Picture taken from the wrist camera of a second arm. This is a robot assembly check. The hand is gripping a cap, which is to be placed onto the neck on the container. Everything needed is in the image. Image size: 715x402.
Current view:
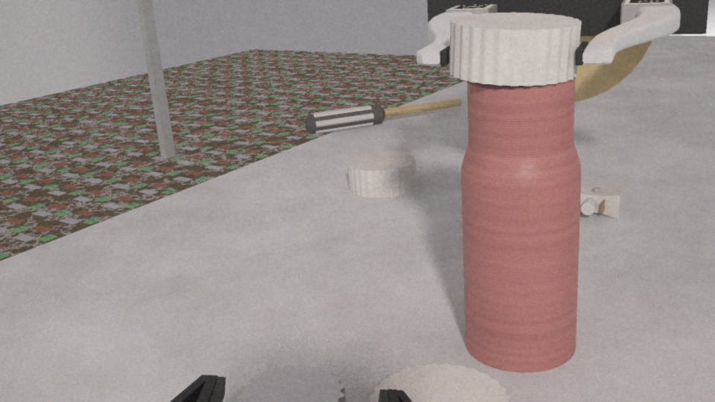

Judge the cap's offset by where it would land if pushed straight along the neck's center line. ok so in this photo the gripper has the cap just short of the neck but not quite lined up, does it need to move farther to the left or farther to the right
farther to the right
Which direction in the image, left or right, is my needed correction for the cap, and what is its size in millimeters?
Right, 2.4 mm
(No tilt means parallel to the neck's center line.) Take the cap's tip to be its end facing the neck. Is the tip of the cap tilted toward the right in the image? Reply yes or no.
no
